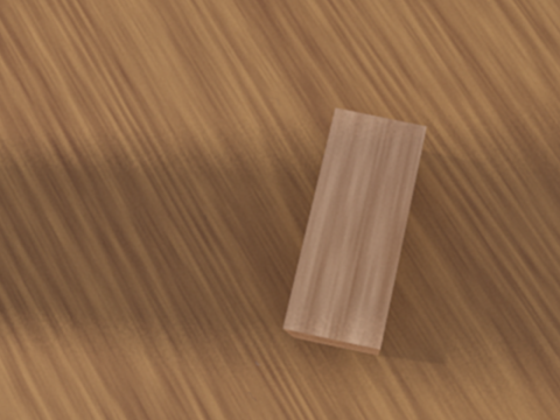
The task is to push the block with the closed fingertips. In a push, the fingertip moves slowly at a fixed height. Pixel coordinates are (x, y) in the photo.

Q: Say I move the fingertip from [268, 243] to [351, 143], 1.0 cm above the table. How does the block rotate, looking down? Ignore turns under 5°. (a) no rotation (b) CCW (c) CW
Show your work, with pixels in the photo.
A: In the photo, it goes mostly up.
The center of mass is at [357, 236].
The push's line passes left of the center of mass.
Pushing up, left of the center of mass, turns it clockwise.
Answer: c
